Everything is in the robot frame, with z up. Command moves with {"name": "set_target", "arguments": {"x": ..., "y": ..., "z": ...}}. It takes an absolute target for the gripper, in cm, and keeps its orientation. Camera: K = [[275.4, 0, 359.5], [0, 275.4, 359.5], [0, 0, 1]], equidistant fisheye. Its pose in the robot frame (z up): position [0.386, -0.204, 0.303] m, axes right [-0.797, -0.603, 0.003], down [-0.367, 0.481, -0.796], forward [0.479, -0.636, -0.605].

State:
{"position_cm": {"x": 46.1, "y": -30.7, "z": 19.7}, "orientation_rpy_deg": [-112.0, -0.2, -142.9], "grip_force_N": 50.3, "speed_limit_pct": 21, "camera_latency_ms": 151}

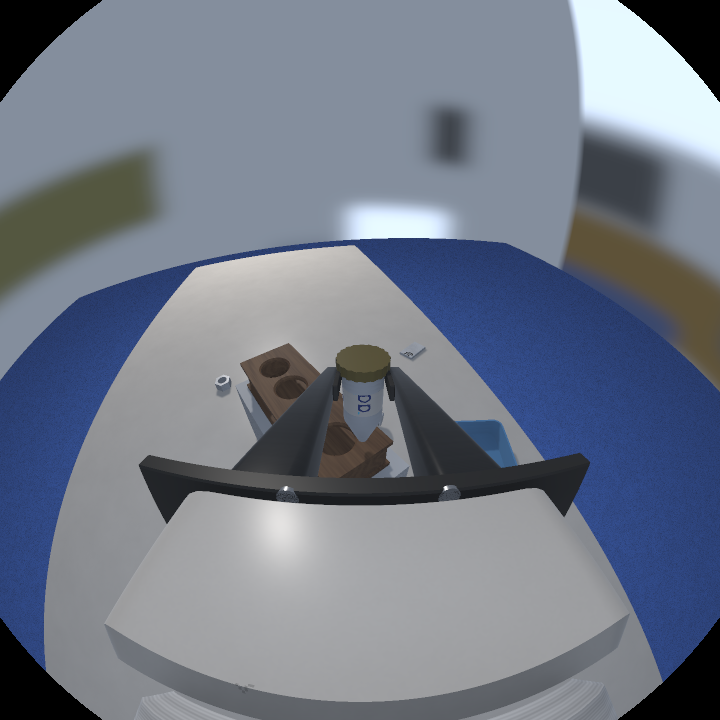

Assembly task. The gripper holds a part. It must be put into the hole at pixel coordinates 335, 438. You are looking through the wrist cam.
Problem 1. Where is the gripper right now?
{"x": 46.1, "y": -30.7, "z": 19.7}
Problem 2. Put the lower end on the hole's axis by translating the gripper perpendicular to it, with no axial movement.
{"name": "set_target", "arguments": {"x": 48.0, "y": -29.9, "z": 19.7}}
